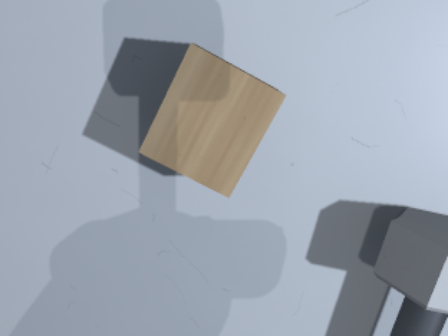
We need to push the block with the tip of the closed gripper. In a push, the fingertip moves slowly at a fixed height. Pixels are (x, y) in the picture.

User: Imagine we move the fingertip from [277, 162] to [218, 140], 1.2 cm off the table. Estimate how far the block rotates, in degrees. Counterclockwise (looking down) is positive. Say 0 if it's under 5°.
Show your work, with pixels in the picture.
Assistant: In the picture, it goes mostly left.
The center of mass is at [211, 118].
The push's line passes below the center of mass.
Pushing left, below the center of mass, turns it clockwise.
Answer: -27
